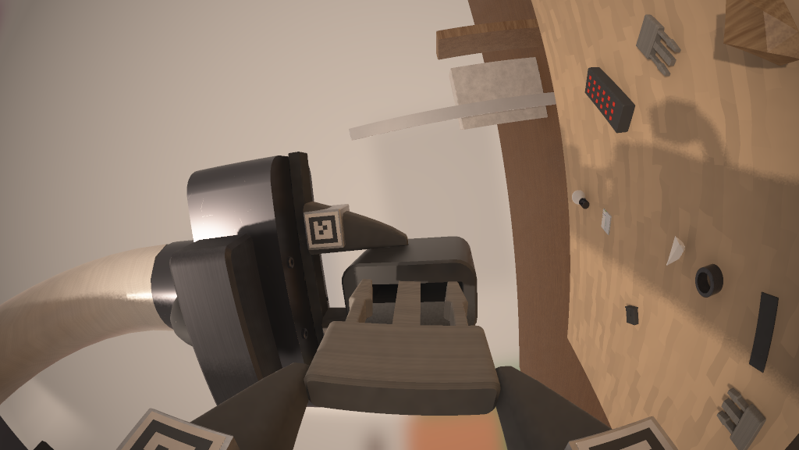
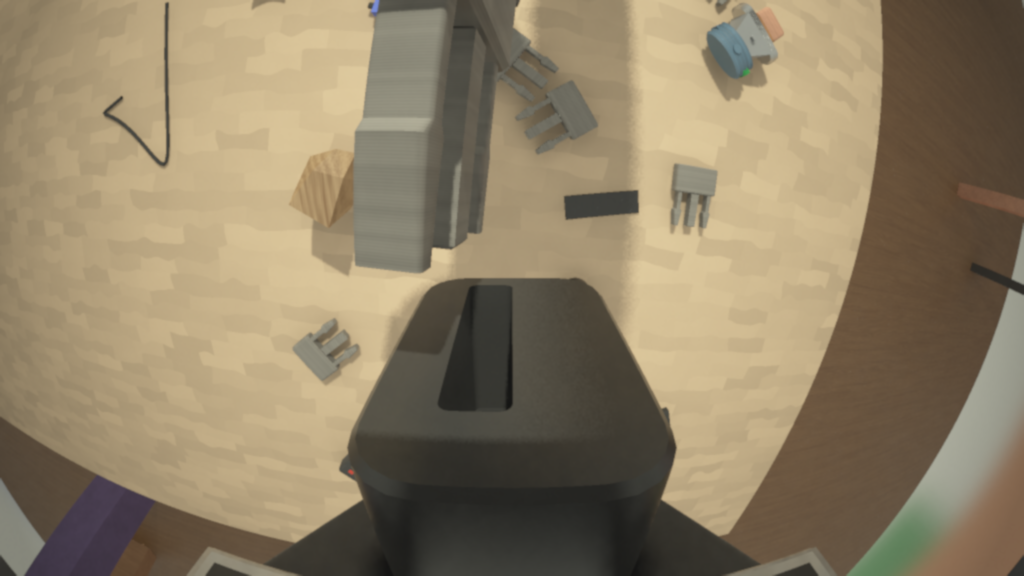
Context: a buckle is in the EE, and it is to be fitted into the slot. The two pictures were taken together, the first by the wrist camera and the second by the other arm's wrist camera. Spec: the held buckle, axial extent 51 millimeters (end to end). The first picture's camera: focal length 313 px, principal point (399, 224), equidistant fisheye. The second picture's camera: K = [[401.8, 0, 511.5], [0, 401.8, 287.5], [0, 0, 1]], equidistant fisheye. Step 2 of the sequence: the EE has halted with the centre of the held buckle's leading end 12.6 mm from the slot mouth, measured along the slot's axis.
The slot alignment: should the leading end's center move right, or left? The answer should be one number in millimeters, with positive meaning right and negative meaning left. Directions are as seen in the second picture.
6.2

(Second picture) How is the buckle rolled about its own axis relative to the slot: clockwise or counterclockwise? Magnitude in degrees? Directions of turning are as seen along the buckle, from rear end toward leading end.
clockwise, 6°

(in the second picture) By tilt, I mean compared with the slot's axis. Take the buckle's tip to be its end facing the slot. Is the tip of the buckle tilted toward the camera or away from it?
toward

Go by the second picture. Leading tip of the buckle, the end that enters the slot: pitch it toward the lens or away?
Away

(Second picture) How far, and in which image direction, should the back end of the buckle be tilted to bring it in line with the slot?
6° to the left

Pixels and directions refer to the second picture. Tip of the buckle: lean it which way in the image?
Right

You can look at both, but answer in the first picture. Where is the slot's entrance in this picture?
(415, 293)

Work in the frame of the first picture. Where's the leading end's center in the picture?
(409, 290)

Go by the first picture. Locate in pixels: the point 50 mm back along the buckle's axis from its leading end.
(400, 400)

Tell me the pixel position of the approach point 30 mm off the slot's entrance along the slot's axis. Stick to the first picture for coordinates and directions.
(403, 331)

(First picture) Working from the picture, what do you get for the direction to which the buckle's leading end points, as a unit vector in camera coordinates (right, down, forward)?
[0.06, -0.26, 0.96]

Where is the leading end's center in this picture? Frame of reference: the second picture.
(434, 243)

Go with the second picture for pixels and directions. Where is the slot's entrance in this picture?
(484, 330)

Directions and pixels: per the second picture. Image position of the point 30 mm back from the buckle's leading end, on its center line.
(456, 20)

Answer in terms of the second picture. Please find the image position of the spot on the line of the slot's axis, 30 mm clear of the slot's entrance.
(480, 106)

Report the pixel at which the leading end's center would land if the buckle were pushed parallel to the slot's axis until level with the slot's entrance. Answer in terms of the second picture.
(440, 330)

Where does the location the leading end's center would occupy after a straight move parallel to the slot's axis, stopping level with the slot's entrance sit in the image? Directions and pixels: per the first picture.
(413, 277)

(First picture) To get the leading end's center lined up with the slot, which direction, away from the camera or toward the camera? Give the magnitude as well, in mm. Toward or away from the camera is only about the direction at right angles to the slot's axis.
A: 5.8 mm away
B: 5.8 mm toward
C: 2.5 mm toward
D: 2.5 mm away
A

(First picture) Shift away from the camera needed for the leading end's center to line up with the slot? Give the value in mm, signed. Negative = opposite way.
5.8
